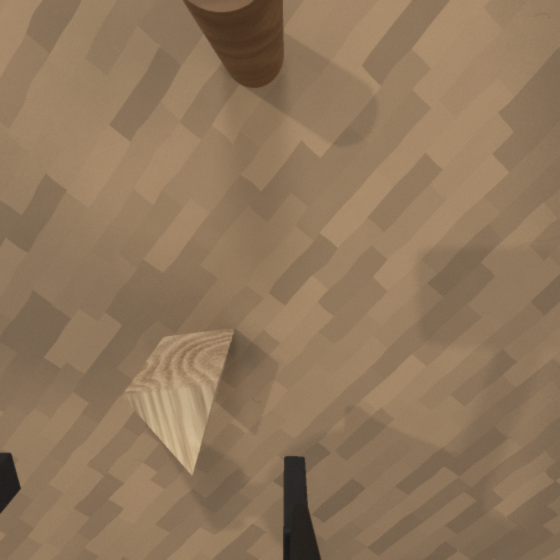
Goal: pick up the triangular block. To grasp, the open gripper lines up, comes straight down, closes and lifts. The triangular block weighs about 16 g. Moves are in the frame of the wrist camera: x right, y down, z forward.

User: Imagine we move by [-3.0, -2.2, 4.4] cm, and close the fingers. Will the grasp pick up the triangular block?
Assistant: No

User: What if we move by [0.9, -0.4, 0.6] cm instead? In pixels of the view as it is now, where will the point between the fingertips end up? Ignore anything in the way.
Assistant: [184, 449]
